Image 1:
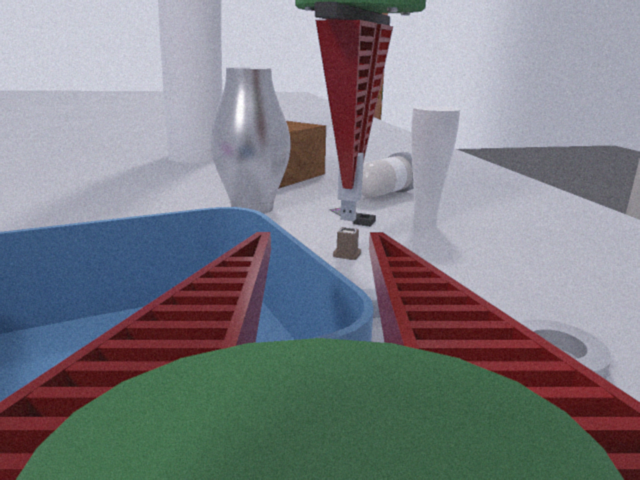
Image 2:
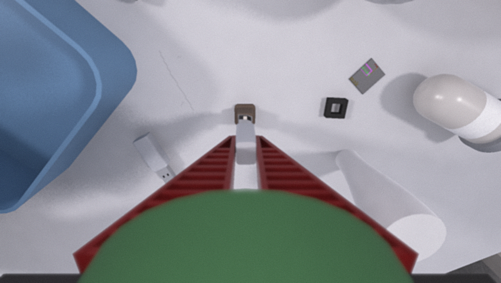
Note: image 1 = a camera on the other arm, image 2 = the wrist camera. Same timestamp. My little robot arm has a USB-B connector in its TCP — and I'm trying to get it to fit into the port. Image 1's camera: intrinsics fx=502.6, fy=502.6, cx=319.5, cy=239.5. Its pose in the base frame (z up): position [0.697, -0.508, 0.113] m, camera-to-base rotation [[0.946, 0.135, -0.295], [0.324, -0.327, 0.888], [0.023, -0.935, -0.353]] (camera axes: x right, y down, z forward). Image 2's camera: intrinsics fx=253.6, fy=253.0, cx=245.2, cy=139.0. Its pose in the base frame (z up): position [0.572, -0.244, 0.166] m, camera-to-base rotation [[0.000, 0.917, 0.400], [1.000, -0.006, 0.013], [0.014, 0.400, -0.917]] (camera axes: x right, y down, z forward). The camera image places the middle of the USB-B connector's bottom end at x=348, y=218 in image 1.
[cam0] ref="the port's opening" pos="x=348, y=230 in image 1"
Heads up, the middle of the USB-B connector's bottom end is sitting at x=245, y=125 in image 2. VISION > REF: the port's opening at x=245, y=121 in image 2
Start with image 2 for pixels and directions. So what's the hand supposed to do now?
It's lined up and straight, so slide it straight in.
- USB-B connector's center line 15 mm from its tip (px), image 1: x=349, y=193
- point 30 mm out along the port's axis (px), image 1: x=350, y=179
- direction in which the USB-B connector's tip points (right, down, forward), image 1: [-0.02, 0.94, 0.35]
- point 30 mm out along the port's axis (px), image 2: x=245, y=141
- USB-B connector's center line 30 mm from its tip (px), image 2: x=245, y=146
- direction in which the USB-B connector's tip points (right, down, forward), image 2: [-0.01, -0.40, 0.92]
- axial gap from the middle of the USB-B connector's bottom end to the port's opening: 7 mm
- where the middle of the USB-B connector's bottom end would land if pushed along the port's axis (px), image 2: x=244, y=121
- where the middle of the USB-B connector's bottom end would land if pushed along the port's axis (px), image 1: x=348, y=230
